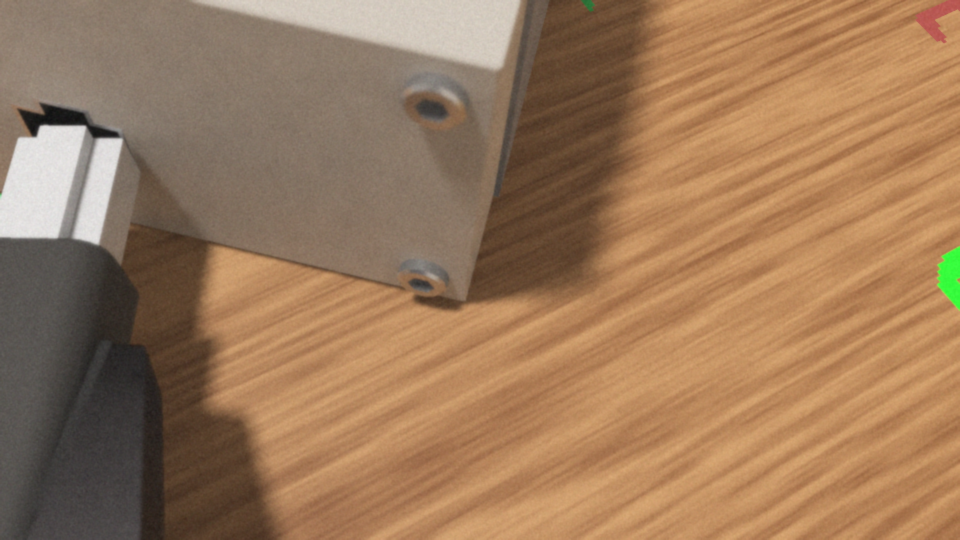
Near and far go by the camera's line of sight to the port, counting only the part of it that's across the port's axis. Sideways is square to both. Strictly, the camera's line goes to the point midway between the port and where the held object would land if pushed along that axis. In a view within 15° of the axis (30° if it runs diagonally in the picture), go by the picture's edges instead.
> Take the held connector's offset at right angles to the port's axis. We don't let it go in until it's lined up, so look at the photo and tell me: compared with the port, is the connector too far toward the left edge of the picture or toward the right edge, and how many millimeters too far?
Toward the right edge, 1 mm
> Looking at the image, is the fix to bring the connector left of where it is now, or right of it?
The fix is to bring it left.
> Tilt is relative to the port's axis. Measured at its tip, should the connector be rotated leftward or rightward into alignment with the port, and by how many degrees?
Rightward, 11°
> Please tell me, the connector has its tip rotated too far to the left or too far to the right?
Too far to the left.
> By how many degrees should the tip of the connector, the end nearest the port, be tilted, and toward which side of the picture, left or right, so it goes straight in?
11° to the right
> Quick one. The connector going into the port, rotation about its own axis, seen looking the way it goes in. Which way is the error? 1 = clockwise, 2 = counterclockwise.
2
